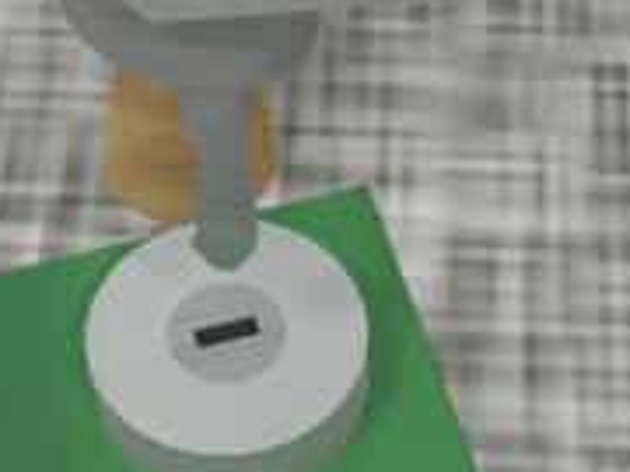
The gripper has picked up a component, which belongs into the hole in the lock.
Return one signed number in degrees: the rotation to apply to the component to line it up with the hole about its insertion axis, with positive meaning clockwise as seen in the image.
-26.3
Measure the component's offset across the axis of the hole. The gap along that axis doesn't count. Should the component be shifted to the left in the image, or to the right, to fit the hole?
It should be shifted to the left.
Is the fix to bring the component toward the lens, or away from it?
Away from the lens, 5 mm.
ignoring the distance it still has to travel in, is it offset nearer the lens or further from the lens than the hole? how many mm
nearer the lens, 5 mm
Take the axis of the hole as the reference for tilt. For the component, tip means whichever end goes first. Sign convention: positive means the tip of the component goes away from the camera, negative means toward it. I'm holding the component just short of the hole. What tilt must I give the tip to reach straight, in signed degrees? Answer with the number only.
7.3
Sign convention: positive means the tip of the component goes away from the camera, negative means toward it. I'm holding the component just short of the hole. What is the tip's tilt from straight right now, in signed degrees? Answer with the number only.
-7.3
